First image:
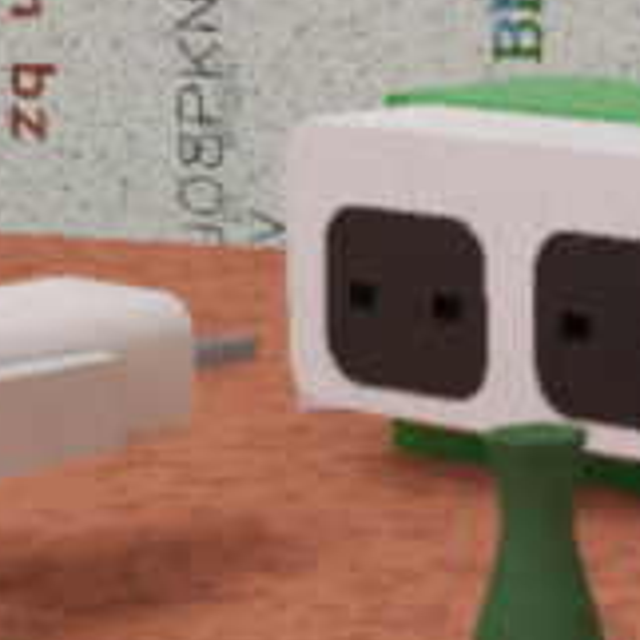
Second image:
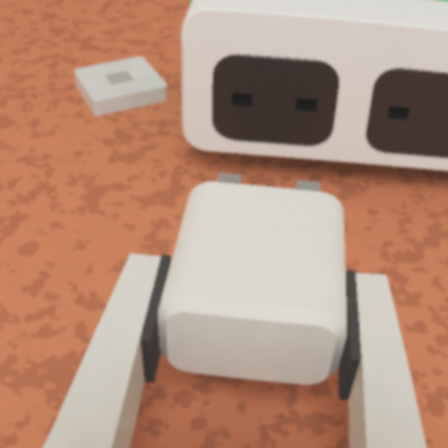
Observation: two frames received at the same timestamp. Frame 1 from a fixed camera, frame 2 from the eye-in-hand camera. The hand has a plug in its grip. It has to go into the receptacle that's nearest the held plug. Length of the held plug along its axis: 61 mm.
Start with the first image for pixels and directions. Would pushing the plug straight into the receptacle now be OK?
Yes. It's lined up and straight, so slide it straight in.

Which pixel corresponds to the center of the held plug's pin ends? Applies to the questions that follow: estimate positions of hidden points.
[206, 339]

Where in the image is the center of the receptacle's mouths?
[404, 302]

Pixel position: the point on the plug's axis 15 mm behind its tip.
[135, 352]

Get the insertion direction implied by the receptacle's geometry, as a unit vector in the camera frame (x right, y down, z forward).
[0.57, -0.08, 0.82]

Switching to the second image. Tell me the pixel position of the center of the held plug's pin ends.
[269, 182]

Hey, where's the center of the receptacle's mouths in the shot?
[274, 102]

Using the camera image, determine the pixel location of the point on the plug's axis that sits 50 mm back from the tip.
[253, 313]

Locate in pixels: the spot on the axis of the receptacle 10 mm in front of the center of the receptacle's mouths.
[273, 116]

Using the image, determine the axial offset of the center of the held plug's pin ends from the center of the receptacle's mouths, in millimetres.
47 mm

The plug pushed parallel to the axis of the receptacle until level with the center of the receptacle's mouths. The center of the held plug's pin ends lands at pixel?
[274, 102]

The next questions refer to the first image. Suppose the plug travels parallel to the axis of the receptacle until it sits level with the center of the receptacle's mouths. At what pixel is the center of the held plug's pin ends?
[404, 302]
